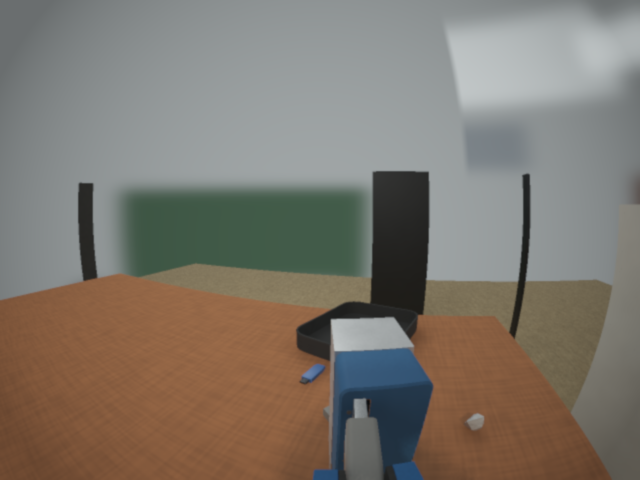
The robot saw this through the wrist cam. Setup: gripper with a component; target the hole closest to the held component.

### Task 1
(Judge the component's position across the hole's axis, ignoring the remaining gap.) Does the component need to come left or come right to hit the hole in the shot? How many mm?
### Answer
Right, 1.3 mm
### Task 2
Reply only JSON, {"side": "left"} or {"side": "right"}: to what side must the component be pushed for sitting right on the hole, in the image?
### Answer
{"side": "right"}
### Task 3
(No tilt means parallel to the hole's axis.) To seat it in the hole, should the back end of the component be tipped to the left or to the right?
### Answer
right
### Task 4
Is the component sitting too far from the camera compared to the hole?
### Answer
No
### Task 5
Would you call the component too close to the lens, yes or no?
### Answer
Yes
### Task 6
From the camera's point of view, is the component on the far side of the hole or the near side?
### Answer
The near side
